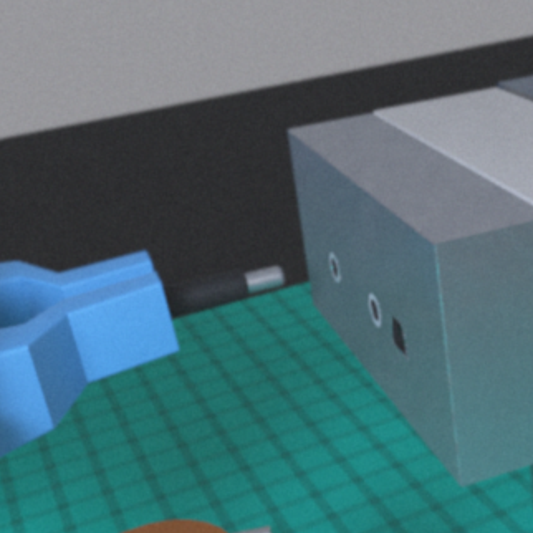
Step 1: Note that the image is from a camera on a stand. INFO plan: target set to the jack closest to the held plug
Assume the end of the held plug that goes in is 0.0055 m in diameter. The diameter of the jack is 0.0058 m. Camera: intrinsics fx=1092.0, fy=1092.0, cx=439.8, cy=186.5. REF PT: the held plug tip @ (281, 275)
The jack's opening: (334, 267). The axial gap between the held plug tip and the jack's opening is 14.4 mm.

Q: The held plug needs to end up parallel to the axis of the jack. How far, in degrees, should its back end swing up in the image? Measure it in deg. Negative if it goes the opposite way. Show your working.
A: Tip at (281, 275)
30 mm back along its center line: (174, 300)
If it were straight, that would be at (174, 300)
The difference has a component of 0.0 px down in the image
At about 3.7 px/mm, that's 0.0 / 3.7 = 0.0 mm
Its back end leans asin(0.0 / 30) = 0° that way
Answer: 0
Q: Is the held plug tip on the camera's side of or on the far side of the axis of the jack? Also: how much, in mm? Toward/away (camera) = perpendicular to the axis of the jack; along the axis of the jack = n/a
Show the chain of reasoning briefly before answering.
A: Tip at (281, 275), jack at (334, 267)
Gap along the axis ≈ 14.4 mm
Pushed straight in, it lands at (331, 263)
Its miss has a component of 2.8 px away from the camera
Scale that way ≈ 0.81 px/mm
Offset = 2.8 / 0.81 = 3.5 mm
Answer: far side, 3.5 mm
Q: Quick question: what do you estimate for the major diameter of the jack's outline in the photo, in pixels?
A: 21 px
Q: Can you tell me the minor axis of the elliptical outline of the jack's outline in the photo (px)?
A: 5 px
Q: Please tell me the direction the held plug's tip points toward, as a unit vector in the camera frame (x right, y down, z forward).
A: [0.92, -0.20, 0.34]
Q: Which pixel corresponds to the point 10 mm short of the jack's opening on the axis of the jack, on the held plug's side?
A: (300, 275)
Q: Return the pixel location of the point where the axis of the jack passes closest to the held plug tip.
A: (285, 279)
